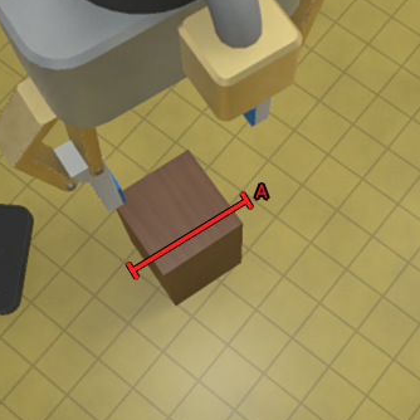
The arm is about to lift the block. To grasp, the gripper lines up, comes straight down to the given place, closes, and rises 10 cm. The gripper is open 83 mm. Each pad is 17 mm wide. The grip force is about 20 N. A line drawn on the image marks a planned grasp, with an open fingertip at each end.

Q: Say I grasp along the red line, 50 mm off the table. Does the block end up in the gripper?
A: Yes.
